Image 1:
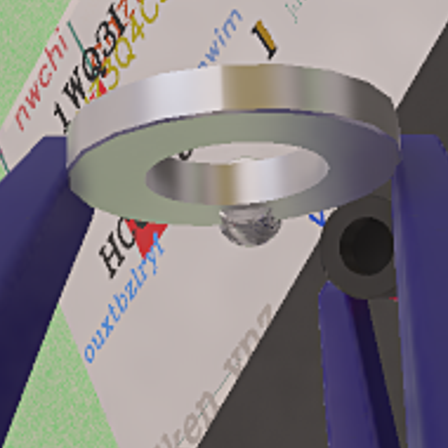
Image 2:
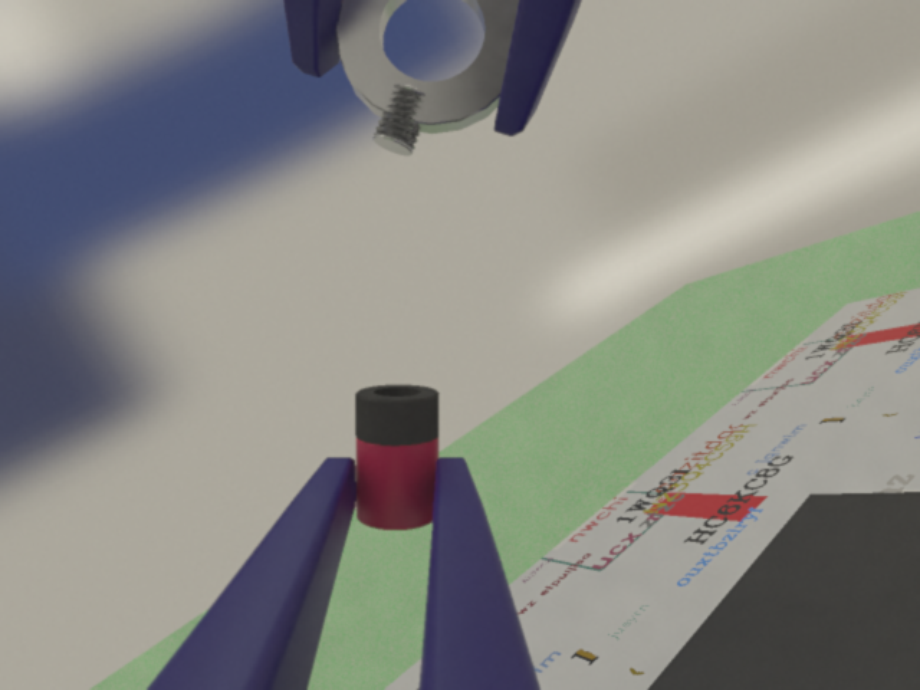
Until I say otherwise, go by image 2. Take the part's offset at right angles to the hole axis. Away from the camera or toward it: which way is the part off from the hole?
away
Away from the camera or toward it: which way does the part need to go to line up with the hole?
toward
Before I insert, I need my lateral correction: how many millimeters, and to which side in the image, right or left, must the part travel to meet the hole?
0.8 mm, right
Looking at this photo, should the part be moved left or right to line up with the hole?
It should be moved right.
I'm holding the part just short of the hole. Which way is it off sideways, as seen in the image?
Left.
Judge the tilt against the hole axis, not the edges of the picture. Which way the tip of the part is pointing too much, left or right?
It points too much to the left.
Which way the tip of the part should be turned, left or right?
It should be turned to the right.
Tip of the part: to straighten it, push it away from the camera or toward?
Away
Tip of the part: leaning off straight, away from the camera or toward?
Toward
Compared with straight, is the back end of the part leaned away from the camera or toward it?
Away from the camera
